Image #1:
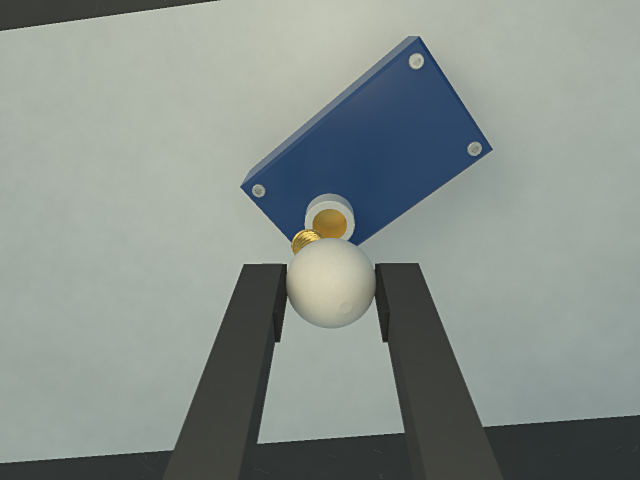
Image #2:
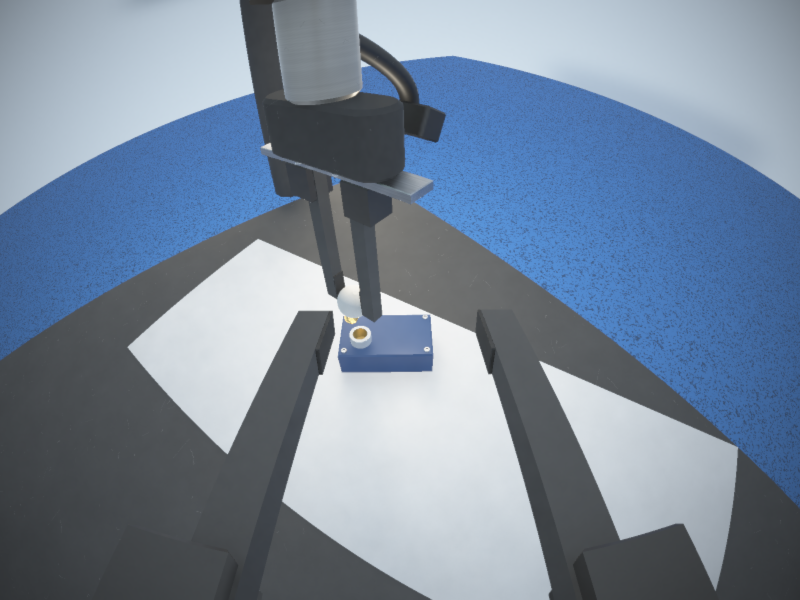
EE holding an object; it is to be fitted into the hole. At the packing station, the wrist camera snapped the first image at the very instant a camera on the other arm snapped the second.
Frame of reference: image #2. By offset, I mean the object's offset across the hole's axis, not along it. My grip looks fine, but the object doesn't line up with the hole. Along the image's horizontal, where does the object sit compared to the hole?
To the left of it.
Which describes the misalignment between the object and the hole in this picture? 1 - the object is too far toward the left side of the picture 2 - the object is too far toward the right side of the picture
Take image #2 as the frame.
1
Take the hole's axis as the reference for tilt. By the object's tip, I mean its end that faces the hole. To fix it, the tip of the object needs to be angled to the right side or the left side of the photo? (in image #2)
It needs to be angled to the right side.
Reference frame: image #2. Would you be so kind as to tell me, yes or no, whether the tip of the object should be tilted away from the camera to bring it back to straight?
No
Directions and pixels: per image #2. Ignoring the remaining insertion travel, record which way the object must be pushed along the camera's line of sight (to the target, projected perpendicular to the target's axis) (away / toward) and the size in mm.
Toward, 5.8 mm
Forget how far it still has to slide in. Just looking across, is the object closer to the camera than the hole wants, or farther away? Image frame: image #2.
farther away
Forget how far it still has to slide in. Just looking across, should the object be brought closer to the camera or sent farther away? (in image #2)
closer
